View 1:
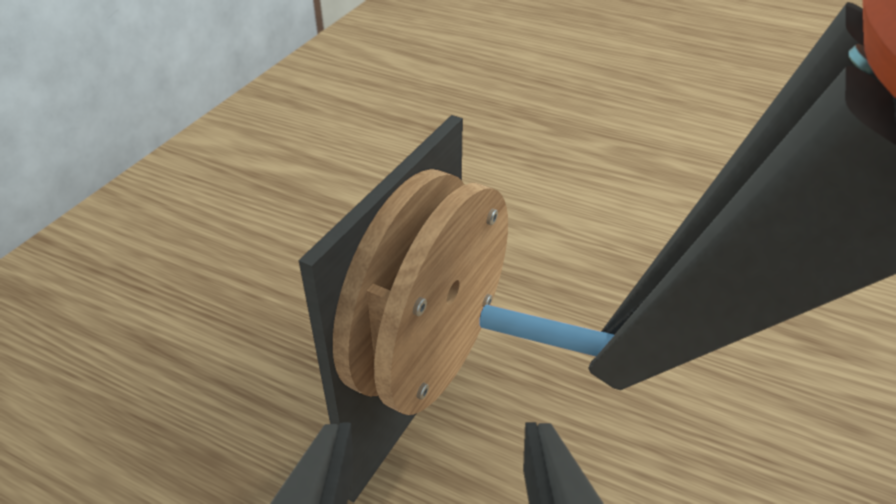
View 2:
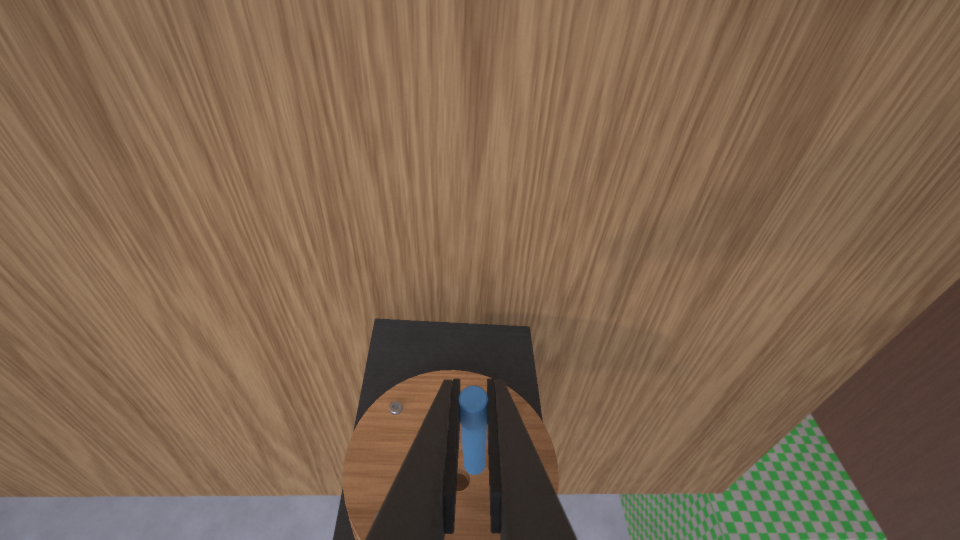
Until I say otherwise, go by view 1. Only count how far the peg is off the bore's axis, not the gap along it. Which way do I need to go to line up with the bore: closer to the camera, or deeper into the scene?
Deeper into the scene.
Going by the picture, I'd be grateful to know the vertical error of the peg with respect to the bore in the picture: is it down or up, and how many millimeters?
Down, 3.0 mm
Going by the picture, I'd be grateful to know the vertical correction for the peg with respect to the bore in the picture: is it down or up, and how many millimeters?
Up, 3.0 mm
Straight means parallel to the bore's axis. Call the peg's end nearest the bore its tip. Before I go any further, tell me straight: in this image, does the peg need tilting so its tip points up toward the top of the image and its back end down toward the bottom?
Yes
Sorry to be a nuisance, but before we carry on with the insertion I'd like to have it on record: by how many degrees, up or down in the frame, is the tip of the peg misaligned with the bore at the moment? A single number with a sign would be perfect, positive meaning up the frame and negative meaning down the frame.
-8.2°
